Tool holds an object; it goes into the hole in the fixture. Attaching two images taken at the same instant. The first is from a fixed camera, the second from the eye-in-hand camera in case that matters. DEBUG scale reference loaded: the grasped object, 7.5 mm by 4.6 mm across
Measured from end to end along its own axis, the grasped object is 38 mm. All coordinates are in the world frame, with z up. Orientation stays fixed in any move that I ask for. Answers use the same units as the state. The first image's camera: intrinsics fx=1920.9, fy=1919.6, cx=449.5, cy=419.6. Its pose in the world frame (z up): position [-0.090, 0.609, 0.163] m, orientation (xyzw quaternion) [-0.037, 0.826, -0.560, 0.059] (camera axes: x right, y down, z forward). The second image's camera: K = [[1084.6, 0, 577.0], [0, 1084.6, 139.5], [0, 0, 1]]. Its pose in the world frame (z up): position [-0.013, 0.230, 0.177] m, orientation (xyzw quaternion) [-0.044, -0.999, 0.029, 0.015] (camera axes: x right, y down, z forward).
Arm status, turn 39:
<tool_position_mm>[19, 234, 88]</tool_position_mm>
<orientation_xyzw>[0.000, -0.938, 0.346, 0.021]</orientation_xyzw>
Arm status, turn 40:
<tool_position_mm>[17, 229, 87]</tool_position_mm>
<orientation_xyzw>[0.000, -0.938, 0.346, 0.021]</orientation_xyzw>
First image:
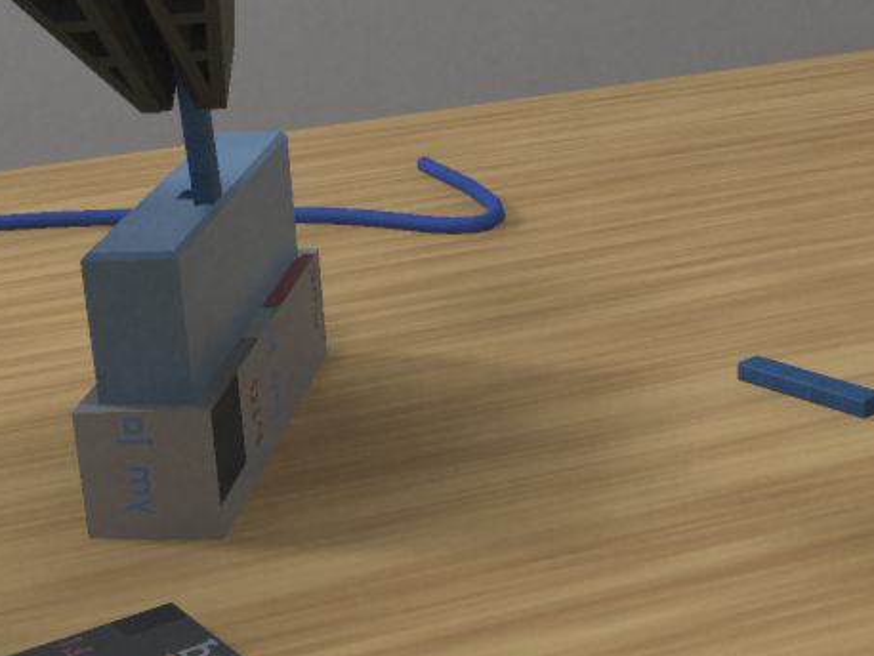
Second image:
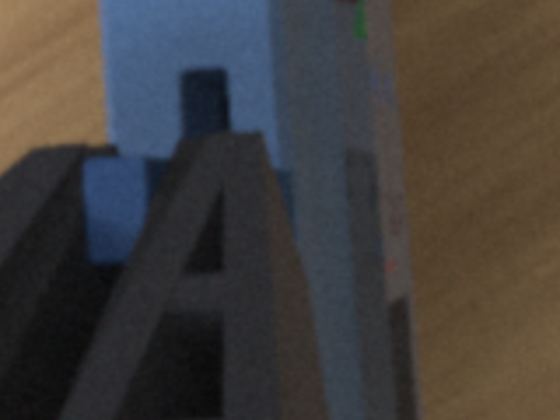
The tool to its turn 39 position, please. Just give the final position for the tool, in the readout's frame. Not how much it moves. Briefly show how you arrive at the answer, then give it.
Now at [17, 229, 87]
Move by [2, 5, 1]
x: 17 + 2 = 19
y: 229 + 5 = 234
z: 87 + 1 = 88
=> [19, 234, 88]

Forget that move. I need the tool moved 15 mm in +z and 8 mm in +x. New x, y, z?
[25, 229, 102]

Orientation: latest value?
[0.000, -0.938, 0.346, 0.021]
